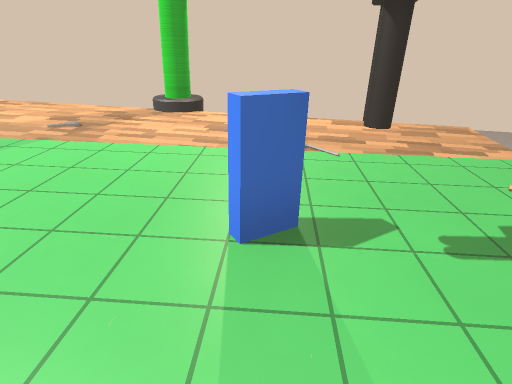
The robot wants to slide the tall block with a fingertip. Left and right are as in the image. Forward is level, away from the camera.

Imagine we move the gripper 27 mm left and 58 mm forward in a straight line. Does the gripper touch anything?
No.
